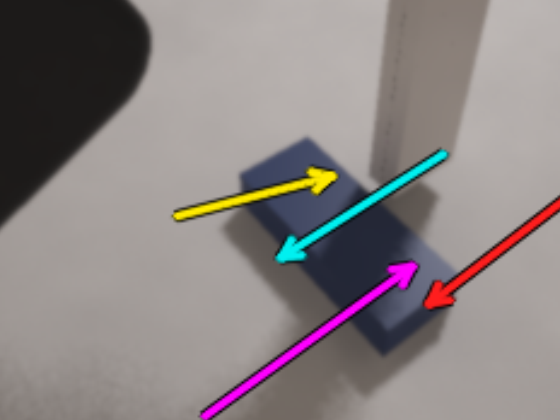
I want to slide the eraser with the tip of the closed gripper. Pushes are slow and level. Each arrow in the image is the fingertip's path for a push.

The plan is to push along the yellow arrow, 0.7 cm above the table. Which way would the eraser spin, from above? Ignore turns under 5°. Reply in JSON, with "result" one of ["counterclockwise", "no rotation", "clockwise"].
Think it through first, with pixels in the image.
The push goes from [177, 216] to [331, 176].
In the image, it goes mostly right.
The center of mass is at [341, 236]. Projected to the push's height, it's at [342, 232].
The push's line passes above the center of mass.
Pushing right, above the center of mass, turns it clockwise.
Answer: {"result": "clockwise"}
